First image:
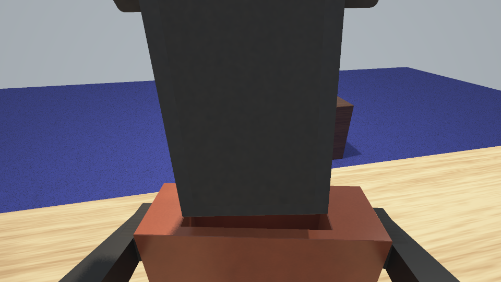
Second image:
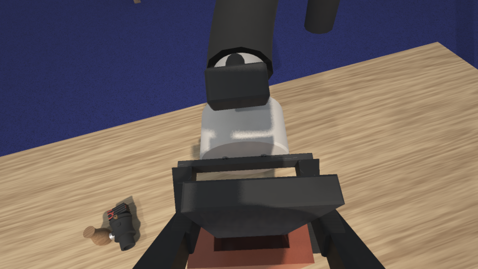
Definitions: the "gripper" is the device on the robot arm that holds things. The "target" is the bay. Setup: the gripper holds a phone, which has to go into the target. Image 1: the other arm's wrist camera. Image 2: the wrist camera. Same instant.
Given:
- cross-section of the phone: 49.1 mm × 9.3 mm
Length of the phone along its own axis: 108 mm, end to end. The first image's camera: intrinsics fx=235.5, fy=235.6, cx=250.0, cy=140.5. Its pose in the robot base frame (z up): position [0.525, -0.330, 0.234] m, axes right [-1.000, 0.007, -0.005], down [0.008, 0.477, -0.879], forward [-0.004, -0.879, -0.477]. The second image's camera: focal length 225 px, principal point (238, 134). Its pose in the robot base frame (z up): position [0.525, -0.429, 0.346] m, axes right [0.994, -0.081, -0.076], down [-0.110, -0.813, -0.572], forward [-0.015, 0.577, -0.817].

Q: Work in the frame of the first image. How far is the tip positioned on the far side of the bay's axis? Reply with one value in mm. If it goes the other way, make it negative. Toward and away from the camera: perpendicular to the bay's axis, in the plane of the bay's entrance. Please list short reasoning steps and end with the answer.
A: Tip at (254, 208), bay at (255, 212)
Gap along the axis ≈ 6.6 mm
Pushed straight in, it lands at (254, 221)
Its miss has a component of 9.3 px toward the camera
Scale that way ≈ 1.97 px/mm
Offset = 9.3 / 1.97 = 4.7 mm
So: -4.7

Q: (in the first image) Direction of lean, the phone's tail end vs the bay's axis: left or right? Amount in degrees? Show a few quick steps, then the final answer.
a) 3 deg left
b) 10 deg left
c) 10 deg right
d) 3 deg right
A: Tip at (254, 208)
50 mm back along its center line: (245, 60)
If it were straight, that would be at (253, 62)
The difference has a component of 8.4 px left
At about 3.72 px/mm, that's 8.4 / 3.72 = 2.3 mm
Its tail end leans asin(2.3 / 50) = 3° that way, so its tip points right
So: a

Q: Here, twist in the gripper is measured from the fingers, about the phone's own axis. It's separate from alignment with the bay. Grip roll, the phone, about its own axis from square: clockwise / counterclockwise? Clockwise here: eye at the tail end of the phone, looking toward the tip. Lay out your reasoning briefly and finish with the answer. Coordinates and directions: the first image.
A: Across its tip, its midline runs from (189, 209) to (321, 206)
Square in the fingers, that would run from (190, 207) to (322, 209)
So it's rolled about 4° counterclockwise
So: counterclockwise

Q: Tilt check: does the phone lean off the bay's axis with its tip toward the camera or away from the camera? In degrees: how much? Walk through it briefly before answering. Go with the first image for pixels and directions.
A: Tip at (254, 208)
50 mm back along its center line: (245, 60)
If it were straight, that would be at (253, 62)
The difference has a component of 2.9 px away from the camera
At about 0.6 px/mm, that's 2.9 / 0.6 = 4.8 mm
Its tail end leans asin(4.8 / 50) = 6° that way, so its tip points toward the camera
So: toward, 6 deg
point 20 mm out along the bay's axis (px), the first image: (255, 169)
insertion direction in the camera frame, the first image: [0.01, 0.89, 0.46]
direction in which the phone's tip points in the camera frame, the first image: [0.06, 0.93, 0.37]
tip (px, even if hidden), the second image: (250, 229)
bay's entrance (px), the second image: (250, 238)
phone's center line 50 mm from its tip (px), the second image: (253, 219)
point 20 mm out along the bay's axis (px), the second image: (250, 232)
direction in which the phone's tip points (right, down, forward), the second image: [0.02, 0.48, 0.88]
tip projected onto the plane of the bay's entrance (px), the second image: (251, 231)

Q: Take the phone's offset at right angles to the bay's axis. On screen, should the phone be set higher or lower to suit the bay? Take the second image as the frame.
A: lower

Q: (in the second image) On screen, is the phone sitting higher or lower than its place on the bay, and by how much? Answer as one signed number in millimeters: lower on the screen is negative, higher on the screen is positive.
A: +4.7 mm

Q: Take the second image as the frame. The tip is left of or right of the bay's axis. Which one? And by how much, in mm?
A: right, 0.2 mm
